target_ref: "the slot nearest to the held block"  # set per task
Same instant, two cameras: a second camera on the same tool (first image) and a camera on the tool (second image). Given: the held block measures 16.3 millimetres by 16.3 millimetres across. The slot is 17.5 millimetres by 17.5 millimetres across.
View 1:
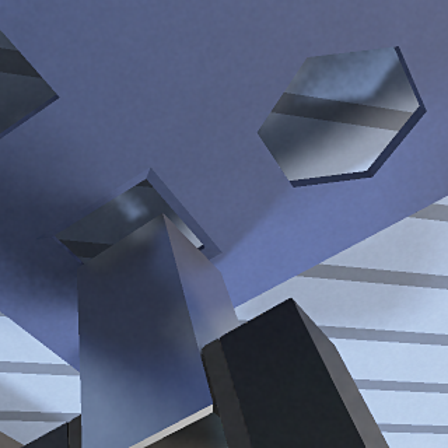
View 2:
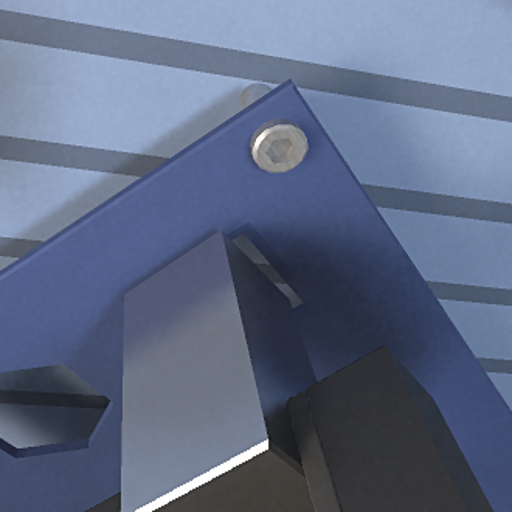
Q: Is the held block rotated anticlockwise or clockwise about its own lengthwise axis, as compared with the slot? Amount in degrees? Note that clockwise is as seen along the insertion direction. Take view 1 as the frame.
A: anticlockwise, 3°

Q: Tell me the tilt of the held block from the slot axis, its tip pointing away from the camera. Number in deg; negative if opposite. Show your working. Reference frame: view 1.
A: Tip at [149, 268]
20 mm back along its center line: [173, 388]
If it were straight, that would be at [173, 388]
The difference has a component of 0.0 px further from the camera
At about 4.86 px/mm, that's 0.0 / 4.86 = 0.0 mm
Its tail end leans asin(0.0 / 20) = 0° that way
Answer: 0

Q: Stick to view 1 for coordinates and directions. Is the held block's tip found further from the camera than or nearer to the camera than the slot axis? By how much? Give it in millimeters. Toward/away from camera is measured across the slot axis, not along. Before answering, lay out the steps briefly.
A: View 1: tip at [149, 268], slot at [131, 246]
View 2: tip at [208, 294], slot at [226, 305]
Let g be the gap along the axis, d the offset away from view 1's camera, and s the offset to the right in view 1
s ≈ 2.3 mm
In view 1 it looks 3.8 mm out along the axis: 0.69 g + 0.72 d - 0.01 s = 3.8
In view 2 it looks -1.9 mm out along the axis: 0.71 g - 0.7 d - 0.01 s = -1.9
Solving: g = 1.3 mm, d = 4.0 mm
Answer: further, 4.0 mm

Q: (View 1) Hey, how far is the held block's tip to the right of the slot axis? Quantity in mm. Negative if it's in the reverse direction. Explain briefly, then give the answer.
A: Tip at [149, 268], slot at [131, 246]
Gap along the axis ≈ 1.4 mm
Pushed straight in, it lands at [148, 262]
Its miss has a component of 14.3 px to the right
Scale that way ≈ 6.35 px/mm
Offset = 14.3 / 6.35 = 2.3 mm
Answer: 2.3

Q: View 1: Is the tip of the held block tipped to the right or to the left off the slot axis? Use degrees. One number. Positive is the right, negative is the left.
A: 0

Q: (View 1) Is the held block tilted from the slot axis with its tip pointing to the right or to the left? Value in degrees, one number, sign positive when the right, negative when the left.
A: 0
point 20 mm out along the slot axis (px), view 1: [150, 361]
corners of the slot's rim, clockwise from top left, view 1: [51, 241], [146, 182], [206, 251], [117, 301]
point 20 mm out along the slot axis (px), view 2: [252, 434]
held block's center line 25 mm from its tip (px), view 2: [237, 473]
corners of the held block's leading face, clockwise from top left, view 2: [128, 292], [220, 231], [284, 297], [197, 350]
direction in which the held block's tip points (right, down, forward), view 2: [-0.09, -0.49, 0.87]
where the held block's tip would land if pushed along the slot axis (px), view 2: [207, 287]

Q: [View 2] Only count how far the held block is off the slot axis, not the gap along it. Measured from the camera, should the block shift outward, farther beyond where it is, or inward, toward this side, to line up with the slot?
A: Outward

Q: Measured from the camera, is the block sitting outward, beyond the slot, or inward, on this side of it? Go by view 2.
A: Inward
